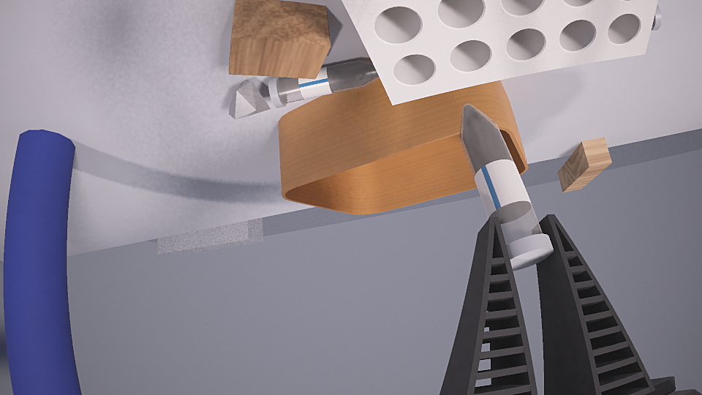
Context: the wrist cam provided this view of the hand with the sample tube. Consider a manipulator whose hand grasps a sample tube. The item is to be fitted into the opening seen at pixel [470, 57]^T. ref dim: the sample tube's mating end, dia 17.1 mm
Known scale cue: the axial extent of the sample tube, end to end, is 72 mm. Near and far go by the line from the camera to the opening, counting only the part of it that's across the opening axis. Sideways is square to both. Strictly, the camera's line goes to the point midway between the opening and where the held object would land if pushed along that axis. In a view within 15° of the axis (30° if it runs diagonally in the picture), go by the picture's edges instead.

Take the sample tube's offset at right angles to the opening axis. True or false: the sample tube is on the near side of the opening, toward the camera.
False

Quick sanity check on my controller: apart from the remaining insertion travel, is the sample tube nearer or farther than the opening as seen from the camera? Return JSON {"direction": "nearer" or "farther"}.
{"direction": "farther"}

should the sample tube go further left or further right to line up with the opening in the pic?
further right

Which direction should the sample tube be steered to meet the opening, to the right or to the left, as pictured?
It should be steered to the right.

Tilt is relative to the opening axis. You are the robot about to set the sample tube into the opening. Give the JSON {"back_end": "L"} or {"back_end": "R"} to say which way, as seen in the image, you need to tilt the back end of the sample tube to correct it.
{"back_end": "L"}

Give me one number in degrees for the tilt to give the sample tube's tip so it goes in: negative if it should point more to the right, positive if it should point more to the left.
-6.8°
